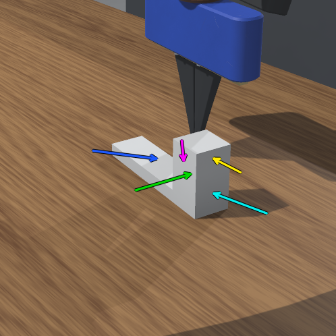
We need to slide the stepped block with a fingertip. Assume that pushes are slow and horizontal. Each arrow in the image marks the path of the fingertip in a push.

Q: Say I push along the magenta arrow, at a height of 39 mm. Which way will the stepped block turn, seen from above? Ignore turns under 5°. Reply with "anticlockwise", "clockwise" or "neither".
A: neither
